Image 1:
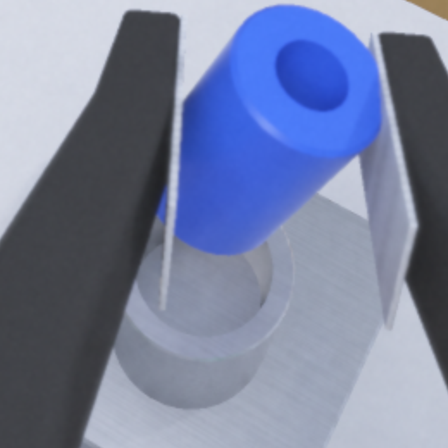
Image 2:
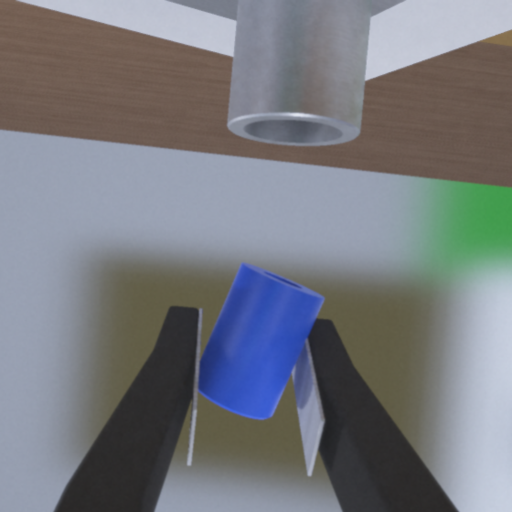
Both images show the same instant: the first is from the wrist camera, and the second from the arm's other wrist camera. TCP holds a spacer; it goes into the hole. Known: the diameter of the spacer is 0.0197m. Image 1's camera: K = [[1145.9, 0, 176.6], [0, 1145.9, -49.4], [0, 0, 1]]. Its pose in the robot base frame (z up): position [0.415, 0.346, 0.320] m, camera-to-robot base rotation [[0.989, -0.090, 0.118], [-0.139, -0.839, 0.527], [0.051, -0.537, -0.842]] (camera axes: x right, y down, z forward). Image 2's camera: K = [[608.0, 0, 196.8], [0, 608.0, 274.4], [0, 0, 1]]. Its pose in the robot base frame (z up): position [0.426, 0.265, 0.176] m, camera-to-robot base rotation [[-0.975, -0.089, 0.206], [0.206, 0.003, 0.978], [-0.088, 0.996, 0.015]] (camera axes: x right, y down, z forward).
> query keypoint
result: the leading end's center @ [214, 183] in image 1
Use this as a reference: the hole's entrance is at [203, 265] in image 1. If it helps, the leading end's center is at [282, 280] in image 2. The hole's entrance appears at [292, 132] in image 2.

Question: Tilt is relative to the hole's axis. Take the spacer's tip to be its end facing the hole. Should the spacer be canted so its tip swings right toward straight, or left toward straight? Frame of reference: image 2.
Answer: Left
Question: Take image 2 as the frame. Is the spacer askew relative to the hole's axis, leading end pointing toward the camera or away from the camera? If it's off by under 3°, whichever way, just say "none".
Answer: toward
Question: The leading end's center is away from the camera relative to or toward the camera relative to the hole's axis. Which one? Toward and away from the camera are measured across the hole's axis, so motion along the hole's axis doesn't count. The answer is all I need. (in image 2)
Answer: away
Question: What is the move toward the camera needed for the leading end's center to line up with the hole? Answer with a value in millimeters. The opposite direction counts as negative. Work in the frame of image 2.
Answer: 1.0
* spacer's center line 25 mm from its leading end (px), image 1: [296, 92]
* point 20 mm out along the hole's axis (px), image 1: [214, 222]
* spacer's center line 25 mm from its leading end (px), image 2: [238, 381]
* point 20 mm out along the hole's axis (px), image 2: [284, 223]
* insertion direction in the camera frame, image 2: [0.09, -1.00, -0.02]
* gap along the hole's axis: 32.3 mm
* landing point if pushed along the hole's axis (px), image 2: [296, 133]
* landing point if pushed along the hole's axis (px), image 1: [198, 259]
